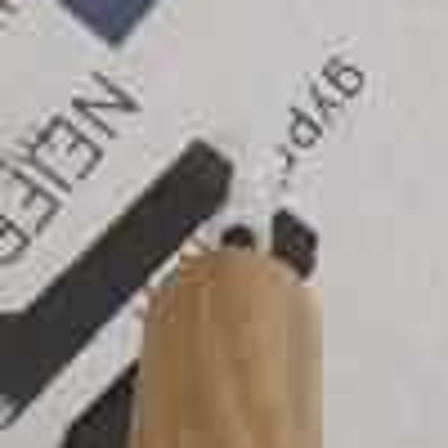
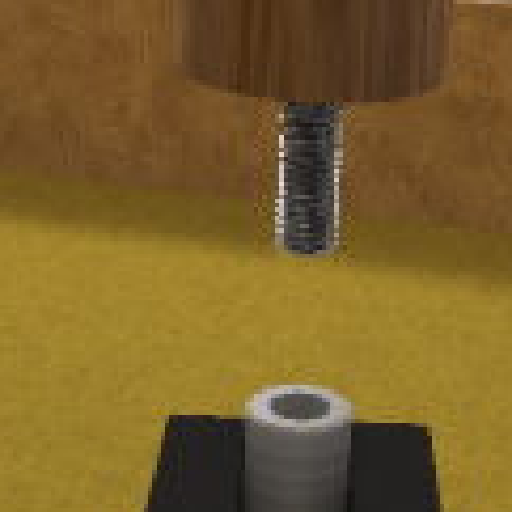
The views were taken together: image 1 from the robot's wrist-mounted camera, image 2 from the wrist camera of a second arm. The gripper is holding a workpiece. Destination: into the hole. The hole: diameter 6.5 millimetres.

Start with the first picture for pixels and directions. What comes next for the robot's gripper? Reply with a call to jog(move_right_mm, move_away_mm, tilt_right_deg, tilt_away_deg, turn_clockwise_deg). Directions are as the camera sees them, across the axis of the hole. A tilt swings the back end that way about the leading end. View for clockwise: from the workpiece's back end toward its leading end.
jog(0.0, 0.1, 0, 0, 0)
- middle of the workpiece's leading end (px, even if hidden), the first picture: [235, 281]
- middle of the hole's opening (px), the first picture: [237, 242]
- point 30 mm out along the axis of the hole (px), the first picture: [233, 314]
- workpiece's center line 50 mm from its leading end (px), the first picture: [227, 426]
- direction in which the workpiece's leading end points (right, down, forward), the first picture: [0.02, -0.41, 0.91]
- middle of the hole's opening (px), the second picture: [299, 406]
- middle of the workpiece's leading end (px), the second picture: [305, 247]
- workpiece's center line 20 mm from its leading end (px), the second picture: [314, 52]
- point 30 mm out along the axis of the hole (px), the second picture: [312, 125]
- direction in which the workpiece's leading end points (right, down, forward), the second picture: [-0.05, 0.95, 0.31]
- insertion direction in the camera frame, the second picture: [-0.05, 0.95, 0.31]
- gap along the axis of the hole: 17 mm
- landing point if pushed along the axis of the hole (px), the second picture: [298, 405]
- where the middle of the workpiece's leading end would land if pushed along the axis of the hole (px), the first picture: [237, 242]
